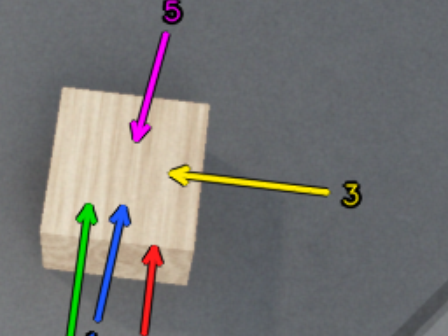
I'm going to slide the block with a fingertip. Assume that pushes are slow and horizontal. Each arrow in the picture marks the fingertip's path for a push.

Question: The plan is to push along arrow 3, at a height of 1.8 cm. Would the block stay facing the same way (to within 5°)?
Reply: No.
